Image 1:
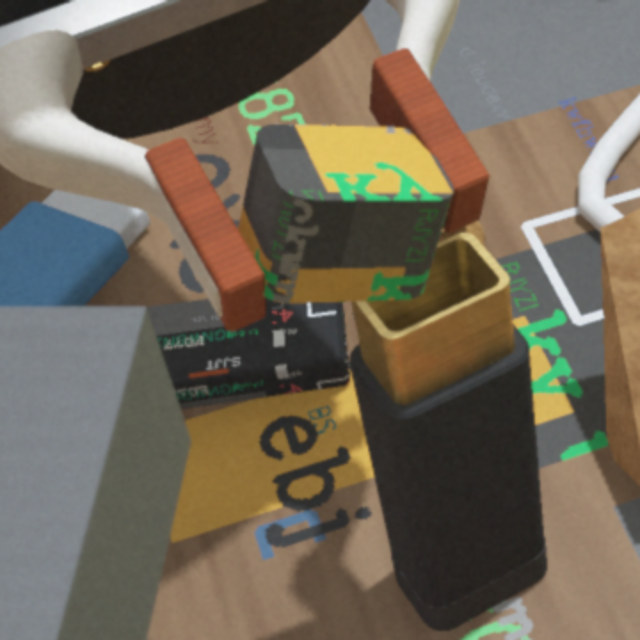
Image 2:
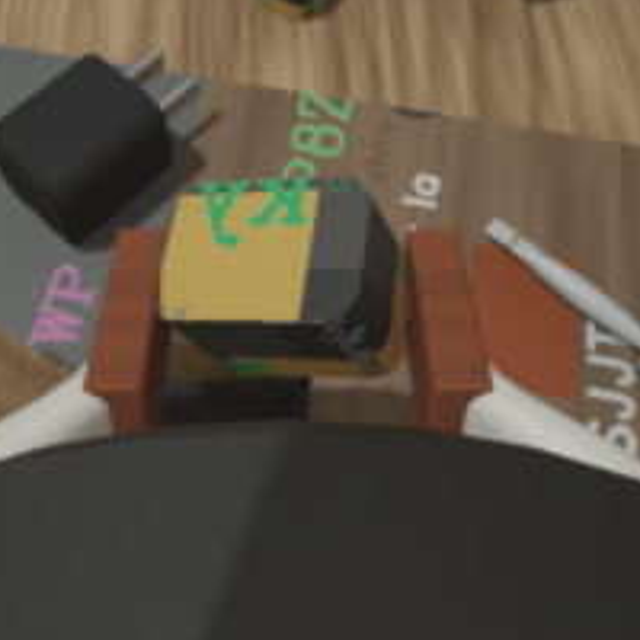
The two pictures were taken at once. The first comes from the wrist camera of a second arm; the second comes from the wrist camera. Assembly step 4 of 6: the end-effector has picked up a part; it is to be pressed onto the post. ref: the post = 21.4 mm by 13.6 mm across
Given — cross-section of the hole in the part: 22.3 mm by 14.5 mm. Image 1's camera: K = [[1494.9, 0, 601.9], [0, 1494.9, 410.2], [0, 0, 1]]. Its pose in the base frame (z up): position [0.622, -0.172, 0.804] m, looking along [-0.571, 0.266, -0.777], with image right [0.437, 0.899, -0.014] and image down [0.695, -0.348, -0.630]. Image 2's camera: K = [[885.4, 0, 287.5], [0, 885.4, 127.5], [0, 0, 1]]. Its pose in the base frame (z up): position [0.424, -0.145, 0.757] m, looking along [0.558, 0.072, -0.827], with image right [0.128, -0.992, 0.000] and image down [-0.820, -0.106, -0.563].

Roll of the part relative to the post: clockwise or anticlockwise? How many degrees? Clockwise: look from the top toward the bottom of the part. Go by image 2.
Clockwise, 10°
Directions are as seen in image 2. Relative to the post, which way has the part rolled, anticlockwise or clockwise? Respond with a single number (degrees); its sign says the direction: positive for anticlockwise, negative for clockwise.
-10
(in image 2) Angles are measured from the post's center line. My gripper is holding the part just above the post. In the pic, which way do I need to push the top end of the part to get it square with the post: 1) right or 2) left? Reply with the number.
1
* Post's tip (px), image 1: [428, 284]
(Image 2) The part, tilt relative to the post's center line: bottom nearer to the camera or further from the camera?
Nearer
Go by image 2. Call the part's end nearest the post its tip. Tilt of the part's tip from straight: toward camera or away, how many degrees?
Toward, 3°
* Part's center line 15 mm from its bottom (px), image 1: [352, 178]
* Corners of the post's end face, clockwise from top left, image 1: [343, 285], [468, 229], [514, 282], [386, 342]
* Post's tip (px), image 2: [219, 295]
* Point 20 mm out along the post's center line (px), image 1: [413, 183]
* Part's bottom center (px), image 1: [331, 264]
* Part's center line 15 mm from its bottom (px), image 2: [267, 258]
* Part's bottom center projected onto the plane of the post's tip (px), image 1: [338, 298]
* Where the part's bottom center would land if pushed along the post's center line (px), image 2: [311, 330]
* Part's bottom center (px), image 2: [312, 310]
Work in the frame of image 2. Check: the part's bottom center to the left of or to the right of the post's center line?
Right
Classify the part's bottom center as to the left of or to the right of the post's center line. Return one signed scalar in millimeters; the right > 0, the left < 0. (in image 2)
+12.1
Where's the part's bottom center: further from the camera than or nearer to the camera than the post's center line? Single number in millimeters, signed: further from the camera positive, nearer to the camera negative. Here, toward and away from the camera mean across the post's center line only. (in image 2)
-5.8
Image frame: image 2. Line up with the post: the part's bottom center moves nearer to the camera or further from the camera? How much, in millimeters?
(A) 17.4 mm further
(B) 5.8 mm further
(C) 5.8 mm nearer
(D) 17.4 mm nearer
B
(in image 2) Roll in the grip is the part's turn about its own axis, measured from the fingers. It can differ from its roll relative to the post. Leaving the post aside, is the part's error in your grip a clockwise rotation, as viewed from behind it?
Yes
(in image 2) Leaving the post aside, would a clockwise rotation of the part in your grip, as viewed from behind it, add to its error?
Yes
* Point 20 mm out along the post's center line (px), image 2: [208, 226]
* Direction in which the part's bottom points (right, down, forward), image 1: [-0.31, 0.73, 0.62]
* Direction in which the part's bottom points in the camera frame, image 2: [0.36, 0.55, 0.75]
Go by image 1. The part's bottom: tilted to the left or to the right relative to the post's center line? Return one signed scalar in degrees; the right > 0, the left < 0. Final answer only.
-20
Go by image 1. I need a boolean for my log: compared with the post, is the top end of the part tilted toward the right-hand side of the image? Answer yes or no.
yes
